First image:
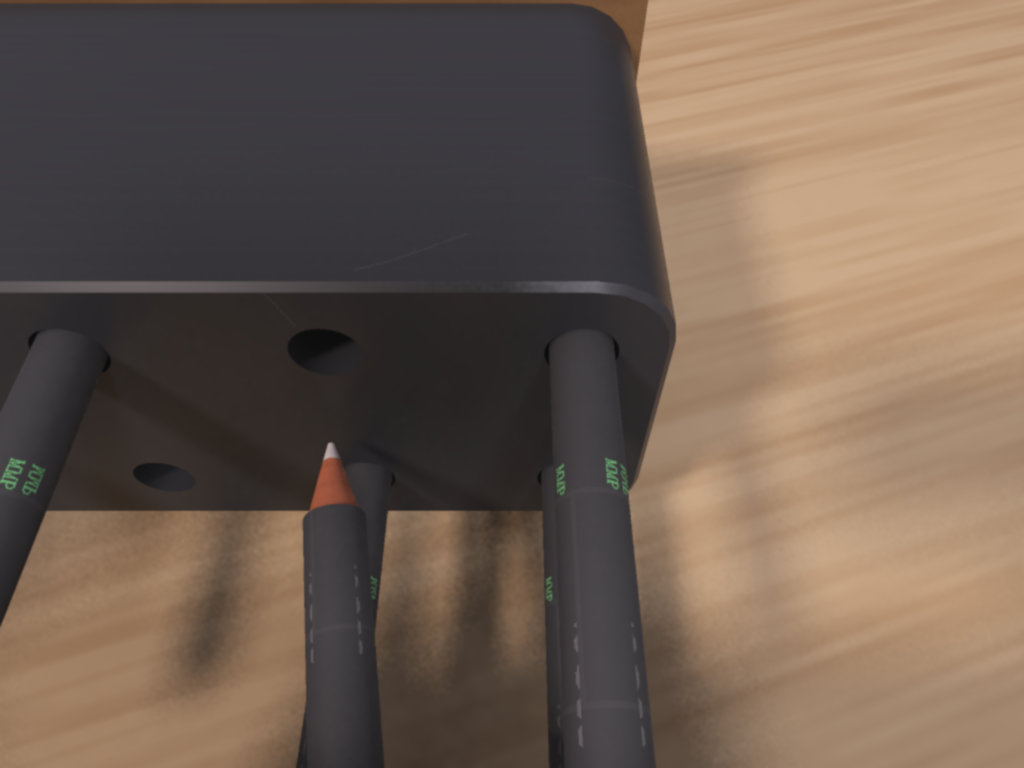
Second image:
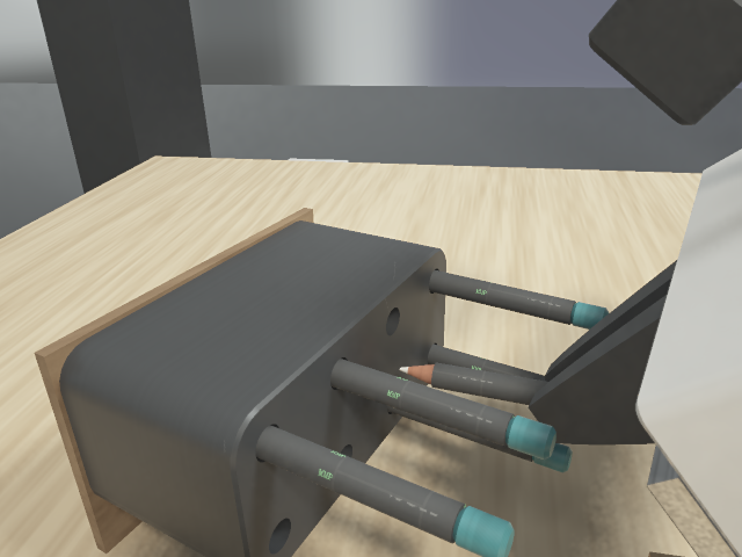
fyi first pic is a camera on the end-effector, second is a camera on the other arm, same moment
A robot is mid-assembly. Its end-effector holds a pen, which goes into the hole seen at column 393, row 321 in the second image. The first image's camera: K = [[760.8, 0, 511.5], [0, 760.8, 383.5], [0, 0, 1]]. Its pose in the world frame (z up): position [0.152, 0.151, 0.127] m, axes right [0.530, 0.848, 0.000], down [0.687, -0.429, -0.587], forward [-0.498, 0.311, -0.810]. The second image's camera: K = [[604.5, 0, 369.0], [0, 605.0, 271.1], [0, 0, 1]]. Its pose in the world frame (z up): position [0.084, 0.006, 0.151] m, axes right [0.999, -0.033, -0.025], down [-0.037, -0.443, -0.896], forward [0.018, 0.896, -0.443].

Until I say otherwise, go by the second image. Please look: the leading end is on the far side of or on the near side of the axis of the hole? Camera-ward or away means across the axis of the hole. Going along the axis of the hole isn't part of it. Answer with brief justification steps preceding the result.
The second image: leading end at (400, 368), hole at (393, 321)
The first image: leading end at (331, 444), hole at (325, 353)
Let g be the gap along the axis, d the offset away from the second image's camera, and s the offset downward in the second image
s ≈ 13.1 mm
In the second image it looks 5.8 mm out along the axis: 0.91 g + 0.41 d - 0.02 s = 5.8
In the first image it looks 2.7 mm across the axis (right is positive): 0.94 d - 0.33 s = 2.7
Solving: g = 3.3 mm, d = 7.5 mm
Final answer: Far side
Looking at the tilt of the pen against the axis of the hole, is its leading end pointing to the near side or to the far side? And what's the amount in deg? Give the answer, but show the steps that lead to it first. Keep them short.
If it were straight, the pen would be seen about 68° from end-on
It's seen about 76° from end-on
Its rear end leans 76 - 68 = 8° to the far side, so its leading end points to the near side
Final answer: 8° to the near side
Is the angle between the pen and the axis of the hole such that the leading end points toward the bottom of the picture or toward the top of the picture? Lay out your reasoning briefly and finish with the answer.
Leading end at (400, 368)
30 mm back along its center line: (498, 386)
If it were straight, that would be at (493, 398)
The difference has a component of 12.2 px toward the top of the picture
At about 3.51 px/mm, that's 12.2 / 3.51 = 3.5 mm
Its rear end leans asin(3.5 / 30) = 7° that way, so its leading end points toward the bottom of the picture
Final answer: Down
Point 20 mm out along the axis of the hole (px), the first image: (297, 508)
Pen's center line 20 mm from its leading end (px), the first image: (338, 590)
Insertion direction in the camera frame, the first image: [0.00, -0.81, 0.59]
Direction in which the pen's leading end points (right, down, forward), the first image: [-0.18, -0.79, 0.59]
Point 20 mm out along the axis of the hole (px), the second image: (454, 338)
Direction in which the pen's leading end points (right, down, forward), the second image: [-0.94, -0.12, 0.32]
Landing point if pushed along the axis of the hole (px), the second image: (390, 365)
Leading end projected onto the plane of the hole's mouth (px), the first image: (334, 423)
